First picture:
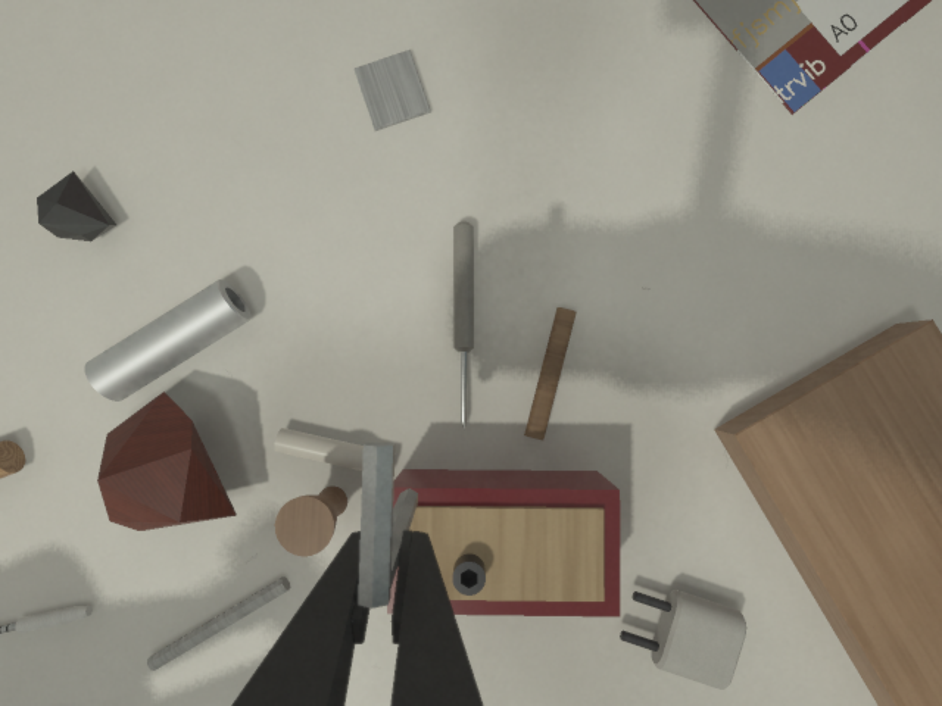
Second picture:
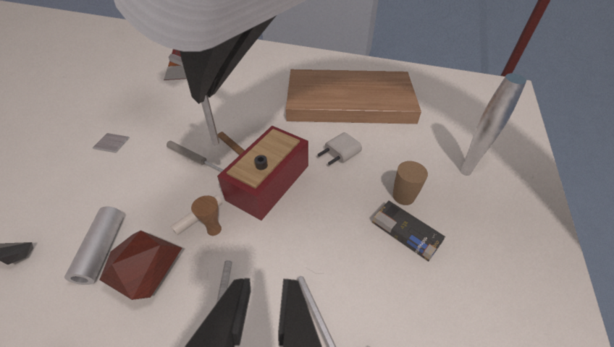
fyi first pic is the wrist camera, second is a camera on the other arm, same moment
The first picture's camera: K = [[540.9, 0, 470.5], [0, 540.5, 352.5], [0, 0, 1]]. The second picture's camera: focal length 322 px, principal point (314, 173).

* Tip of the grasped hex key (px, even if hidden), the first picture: (409, 497)
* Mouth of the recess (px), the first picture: (469, 578)
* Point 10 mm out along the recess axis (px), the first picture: (468, 589)
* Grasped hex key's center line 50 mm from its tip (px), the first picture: (392, 540)
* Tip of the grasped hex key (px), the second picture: (216, 143)
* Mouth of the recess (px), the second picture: (260, 159)
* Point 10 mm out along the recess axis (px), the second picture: (259, 152)
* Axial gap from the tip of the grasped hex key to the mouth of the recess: 20 mm
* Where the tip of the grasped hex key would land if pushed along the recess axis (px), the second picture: (220, 158)
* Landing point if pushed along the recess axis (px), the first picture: (416, 485)
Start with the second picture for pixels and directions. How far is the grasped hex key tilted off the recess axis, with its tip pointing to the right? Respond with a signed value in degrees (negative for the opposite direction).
-1
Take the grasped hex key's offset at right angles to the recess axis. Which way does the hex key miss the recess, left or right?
left
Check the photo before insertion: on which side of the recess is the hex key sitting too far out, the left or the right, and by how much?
The left, 39 mm
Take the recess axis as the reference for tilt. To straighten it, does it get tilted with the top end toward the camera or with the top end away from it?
Top toward
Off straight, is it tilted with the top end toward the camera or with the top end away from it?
Top away
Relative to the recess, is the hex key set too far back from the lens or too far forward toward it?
Too far back from the lens, 13 mm.
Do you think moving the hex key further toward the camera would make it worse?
No
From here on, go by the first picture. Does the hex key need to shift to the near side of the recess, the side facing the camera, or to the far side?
far
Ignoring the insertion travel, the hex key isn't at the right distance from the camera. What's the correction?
Move it farther from the camera.
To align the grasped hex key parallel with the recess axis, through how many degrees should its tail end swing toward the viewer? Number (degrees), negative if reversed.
-1
